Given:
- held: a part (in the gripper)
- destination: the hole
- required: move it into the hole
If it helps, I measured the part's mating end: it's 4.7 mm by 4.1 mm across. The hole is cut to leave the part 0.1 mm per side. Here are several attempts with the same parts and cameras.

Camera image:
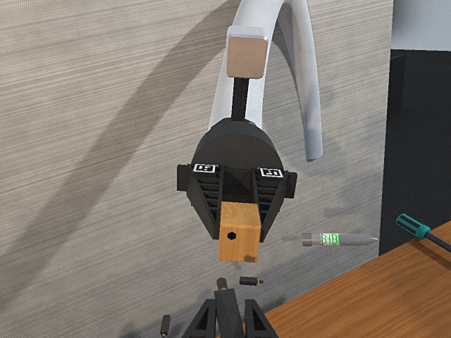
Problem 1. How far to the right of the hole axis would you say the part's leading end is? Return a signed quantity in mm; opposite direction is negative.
-5
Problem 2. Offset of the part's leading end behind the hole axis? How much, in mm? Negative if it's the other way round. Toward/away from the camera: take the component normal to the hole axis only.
5
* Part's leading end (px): [221, 280]
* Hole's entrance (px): [231, 235]

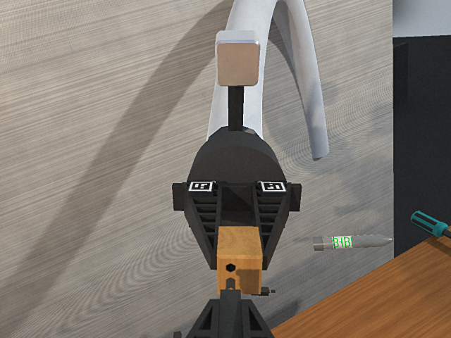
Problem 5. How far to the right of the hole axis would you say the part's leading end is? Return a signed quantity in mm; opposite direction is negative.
0
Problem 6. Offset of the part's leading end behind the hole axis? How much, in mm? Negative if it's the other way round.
0
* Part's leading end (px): [230, 281]
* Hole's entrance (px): [230, 267]

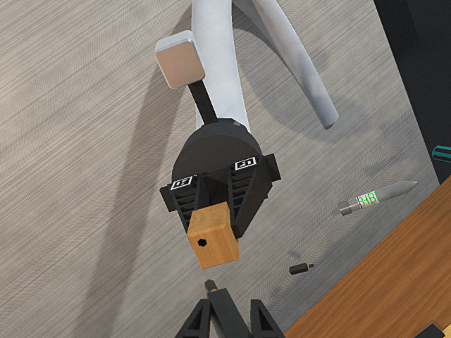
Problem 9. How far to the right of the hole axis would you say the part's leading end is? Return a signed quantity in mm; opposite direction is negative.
5
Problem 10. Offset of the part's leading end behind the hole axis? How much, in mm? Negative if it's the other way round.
2
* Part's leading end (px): [208, 283]
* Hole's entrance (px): [202, 242]

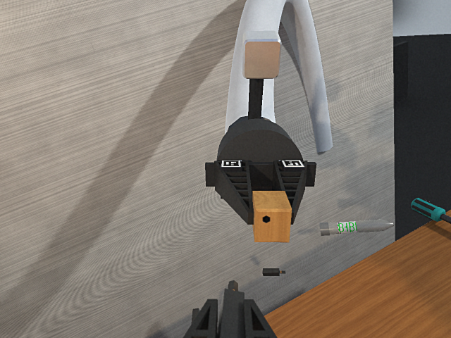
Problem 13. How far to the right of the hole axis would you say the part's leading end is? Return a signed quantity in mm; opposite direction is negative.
-20
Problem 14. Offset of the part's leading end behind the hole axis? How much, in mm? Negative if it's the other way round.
1
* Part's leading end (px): [233, 283]
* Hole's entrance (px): [266, 219]
